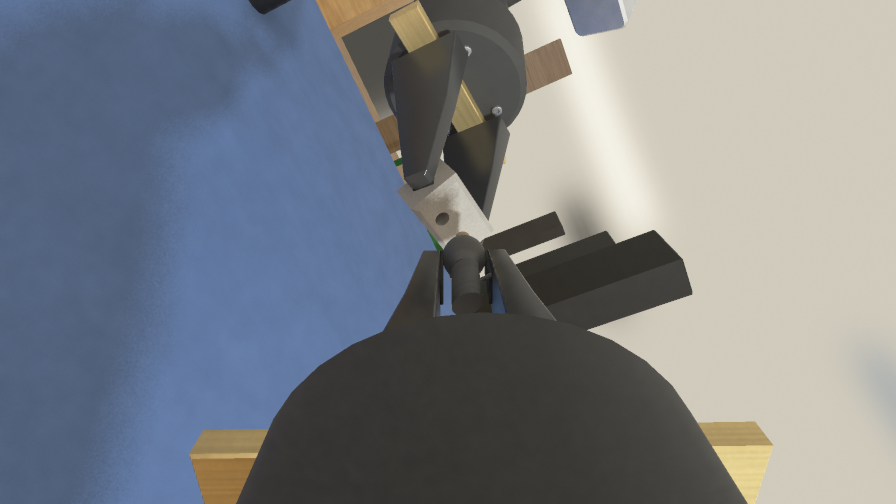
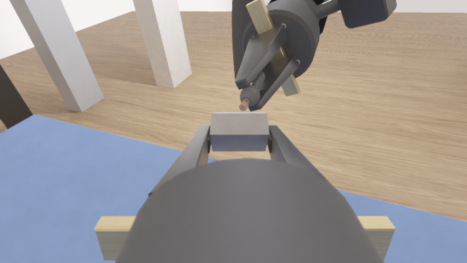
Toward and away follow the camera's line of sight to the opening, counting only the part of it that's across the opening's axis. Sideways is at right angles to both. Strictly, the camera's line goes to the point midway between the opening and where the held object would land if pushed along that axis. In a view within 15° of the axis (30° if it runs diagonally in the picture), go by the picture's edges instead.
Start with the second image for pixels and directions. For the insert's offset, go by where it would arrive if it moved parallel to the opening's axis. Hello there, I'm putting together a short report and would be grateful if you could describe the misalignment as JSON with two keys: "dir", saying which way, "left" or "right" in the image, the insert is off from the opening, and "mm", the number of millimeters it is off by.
{"dir": "left", "mm": 2.8}
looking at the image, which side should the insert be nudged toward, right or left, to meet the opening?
right
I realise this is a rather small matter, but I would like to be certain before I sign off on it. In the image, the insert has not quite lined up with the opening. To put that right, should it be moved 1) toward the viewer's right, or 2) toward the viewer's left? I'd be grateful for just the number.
1
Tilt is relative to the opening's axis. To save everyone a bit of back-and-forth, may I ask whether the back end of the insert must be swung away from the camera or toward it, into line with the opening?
Toward
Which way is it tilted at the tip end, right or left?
left
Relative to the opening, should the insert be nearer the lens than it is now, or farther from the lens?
Farther
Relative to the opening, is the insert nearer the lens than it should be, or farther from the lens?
Nearer
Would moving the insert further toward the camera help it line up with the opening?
No
